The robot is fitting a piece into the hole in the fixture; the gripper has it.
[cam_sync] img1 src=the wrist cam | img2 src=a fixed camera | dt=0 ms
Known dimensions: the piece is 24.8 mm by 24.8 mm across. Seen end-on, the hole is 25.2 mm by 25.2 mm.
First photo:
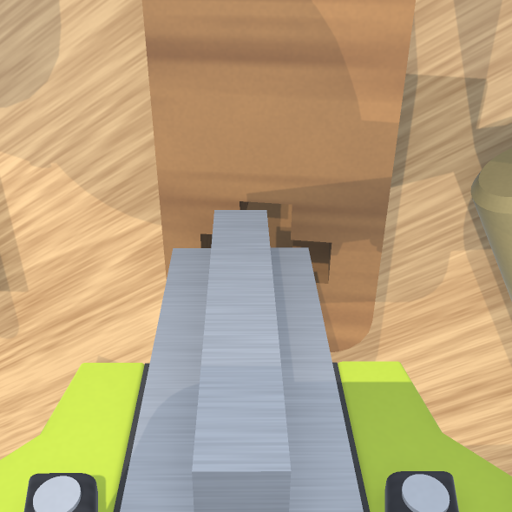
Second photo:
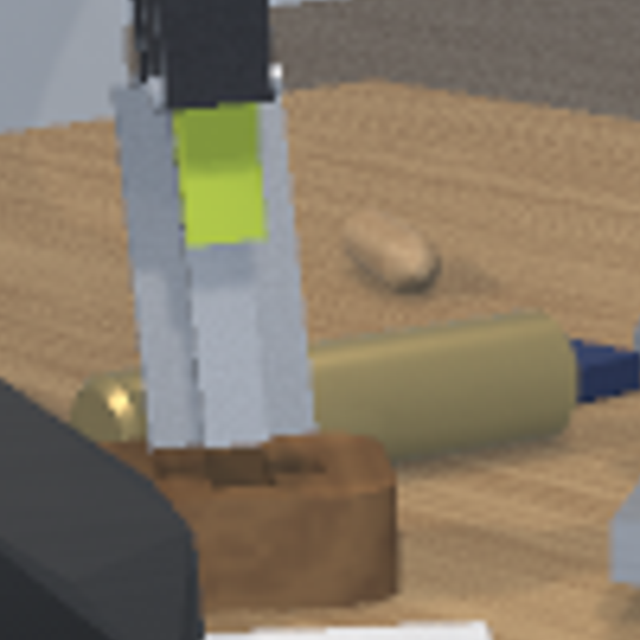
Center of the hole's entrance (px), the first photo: [264, 258]
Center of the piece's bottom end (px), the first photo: [240, 269]
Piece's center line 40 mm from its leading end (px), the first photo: [241, 442]
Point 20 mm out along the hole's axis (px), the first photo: [252, 328]
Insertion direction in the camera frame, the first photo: [0.13, -0.49, 0.86]
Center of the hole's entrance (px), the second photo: [238, 468]
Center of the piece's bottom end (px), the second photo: [232, 438]
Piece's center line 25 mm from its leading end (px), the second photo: [215, 273]
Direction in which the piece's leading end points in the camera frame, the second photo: [0.10, 0.99, 0.06]
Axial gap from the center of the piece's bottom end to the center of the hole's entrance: 6 mm
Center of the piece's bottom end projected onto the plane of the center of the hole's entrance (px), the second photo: [233, 474]
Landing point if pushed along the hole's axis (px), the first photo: [244, 252]

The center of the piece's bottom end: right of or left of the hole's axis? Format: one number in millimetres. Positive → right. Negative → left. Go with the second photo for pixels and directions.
-1

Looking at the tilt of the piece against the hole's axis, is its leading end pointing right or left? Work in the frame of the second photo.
Right

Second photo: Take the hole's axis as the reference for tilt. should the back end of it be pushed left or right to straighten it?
right

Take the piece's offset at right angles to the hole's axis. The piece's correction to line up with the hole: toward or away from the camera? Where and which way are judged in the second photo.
Away

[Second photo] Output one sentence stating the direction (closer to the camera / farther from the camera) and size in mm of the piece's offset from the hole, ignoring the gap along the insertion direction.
The piece is 4 mm closer to the camera.

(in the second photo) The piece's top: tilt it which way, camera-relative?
Toward the camera.

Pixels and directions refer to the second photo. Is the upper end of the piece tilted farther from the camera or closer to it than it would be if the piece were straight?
farther
